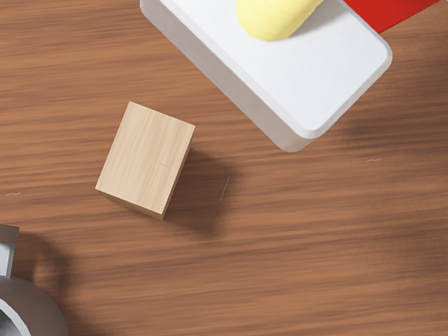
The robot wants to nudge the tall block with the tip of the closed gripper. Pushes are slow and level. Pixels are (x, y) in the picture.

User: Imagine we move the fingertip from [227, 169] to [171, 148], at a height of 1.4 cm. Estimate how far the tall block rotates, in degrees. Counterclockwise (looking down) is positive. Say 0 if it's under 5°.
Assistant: 31
